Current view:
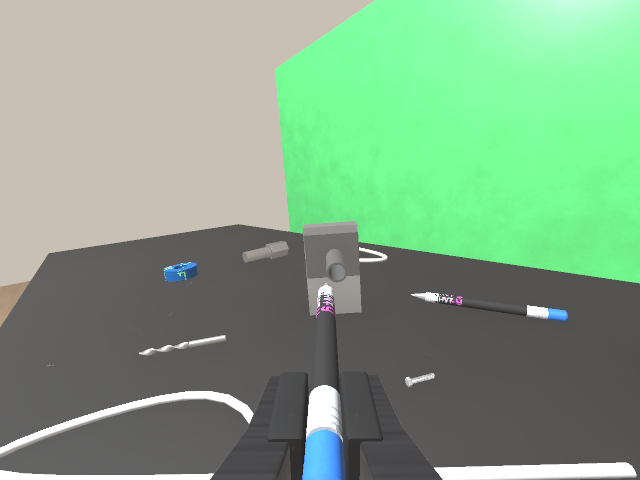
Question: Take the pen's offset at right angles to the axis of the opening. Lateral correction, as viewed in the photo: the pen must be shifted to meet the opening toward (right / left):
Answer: Right
